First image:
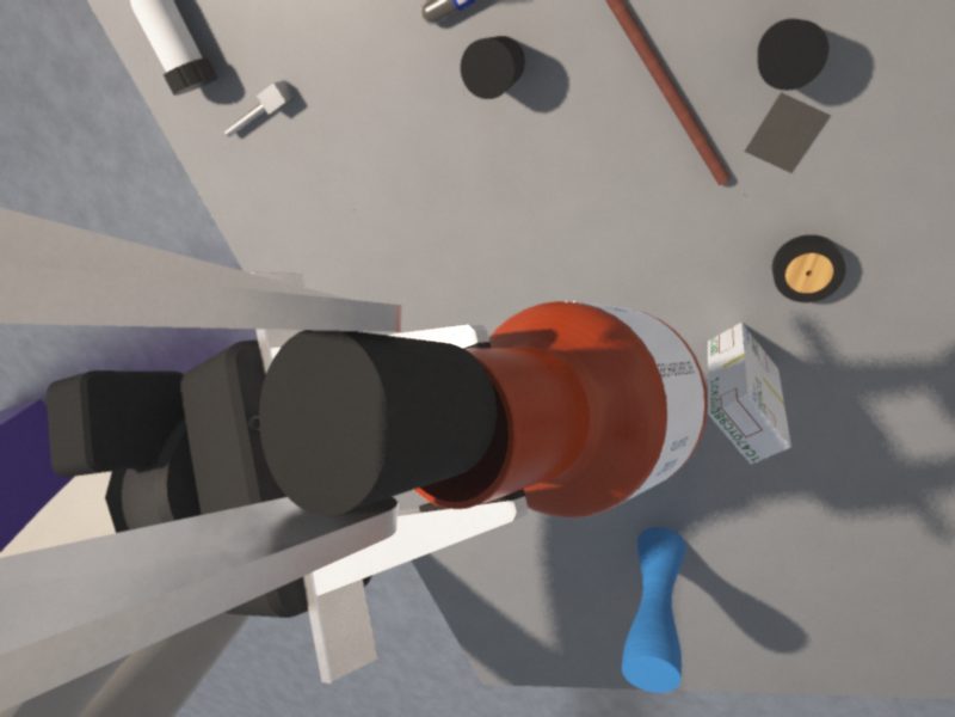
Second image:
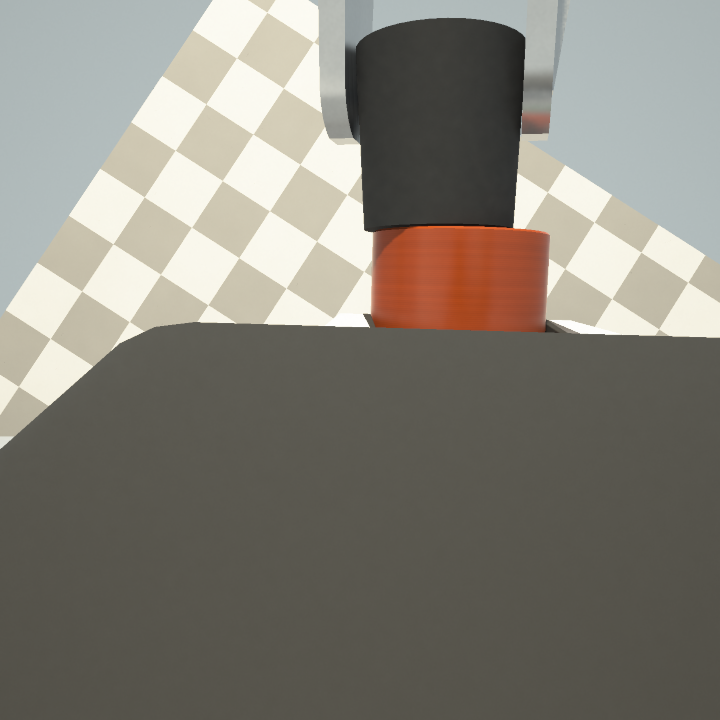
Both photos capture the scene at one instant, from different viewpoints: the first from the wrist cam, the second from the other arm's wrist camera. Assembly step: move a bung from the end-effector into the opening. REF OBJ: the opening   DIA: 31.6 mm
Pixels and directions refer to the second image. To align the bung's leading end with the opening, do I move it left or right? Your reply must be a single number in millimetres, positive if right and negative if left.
4.4

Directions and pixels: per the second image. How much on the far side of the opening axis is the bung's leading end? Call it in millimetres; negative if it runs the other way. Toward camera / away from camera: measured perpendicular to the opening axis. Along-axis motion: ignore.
-1.2

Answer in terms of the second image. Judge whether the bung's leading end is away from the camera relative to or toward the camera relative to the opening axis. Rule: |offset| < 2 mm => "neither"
neither

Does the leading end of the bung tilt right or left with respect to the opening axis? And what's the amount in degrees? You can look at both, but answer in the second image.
1° right

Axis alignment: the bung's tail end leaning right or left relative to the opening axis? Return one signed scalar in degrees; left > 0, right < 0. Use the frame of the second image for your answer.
1
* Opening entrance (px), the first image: (446, 429)
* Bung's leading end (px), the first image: (440, 409)
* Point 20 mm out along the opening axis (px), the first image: (383, 440)
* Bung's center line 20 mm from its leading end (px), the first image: (375, 415)
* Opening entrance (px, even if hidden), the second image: (460, 233)
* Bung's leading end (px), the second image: (437, 230)
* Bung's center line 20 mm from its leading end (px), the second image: (439, 126)
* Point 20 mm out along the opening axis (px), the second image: (464, 130)
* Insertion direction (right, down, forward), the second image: [-0.02, 0.99, 0.11]
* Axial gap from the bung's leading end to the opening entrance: 0.5 mm
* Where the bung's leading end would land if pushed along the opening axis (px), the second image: (437, 232)
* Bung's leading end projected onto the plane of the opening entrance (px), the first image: (441, 408)
